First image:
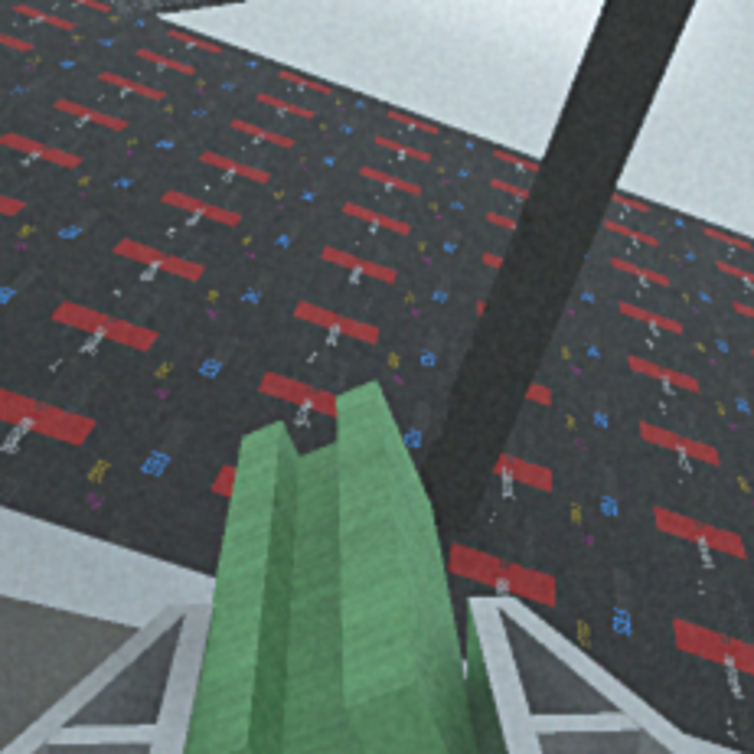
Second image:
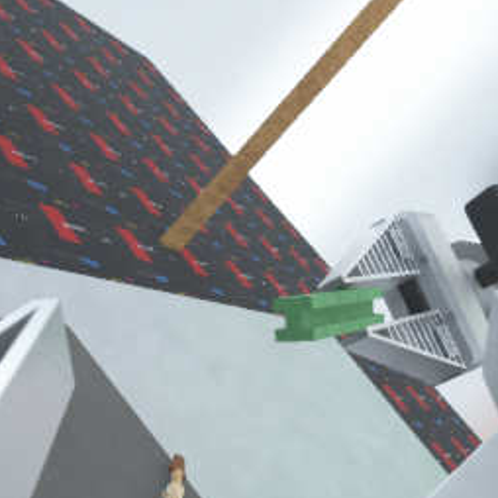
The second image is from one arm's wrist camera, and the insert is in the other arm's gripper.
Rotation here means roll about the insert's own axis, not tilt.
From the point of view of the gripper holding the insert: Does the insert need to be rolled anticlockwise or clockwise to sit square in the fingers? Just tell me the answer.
clockwise
